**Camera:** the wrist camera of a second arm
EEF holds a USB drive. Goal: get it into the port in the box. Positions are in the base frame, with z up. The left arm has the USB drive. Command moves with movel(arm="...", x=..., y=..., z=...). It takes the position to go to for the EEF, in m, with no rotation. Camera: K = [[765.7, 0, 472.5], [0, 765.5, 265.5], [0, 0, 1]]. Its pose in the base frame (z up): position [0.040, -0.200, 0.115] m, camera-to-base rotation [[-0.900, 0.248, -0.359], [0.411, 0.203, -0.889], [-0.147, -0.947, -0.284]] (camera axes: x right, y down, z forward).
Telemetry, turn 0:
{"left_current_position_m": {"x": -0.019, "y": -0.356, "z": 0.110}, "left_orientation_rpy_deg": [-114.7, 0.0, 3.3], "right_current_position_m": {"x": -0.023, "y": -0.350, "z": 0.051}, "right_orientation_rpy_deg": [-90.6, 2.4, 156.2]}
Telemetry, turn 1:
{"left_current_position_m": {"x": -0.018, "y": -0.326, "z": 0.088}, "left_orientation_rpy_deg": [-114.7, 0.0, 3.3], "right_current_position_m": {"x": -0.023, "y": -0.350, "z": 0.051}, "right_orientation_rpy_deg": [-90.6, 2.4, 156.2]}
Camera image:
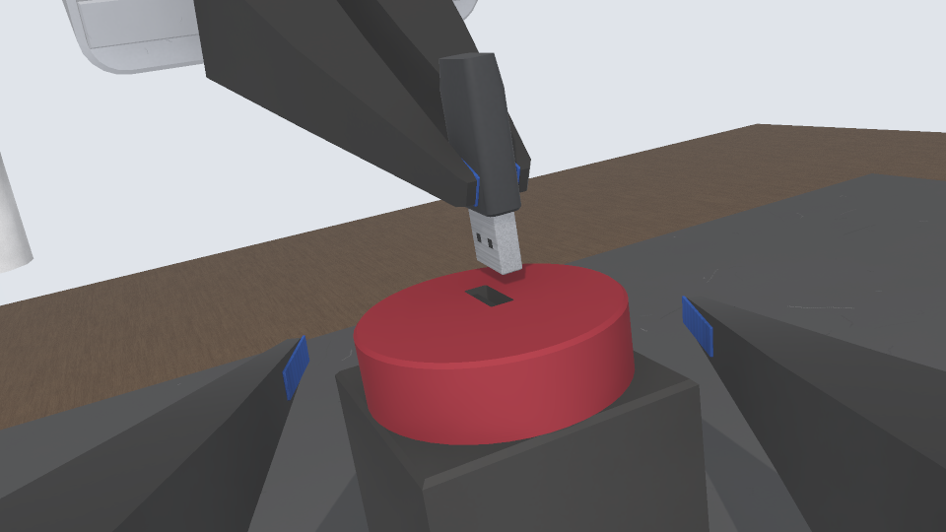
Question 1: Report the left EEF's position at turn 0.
{"x": -0.019, "y": -0.356, "z": 0.110}
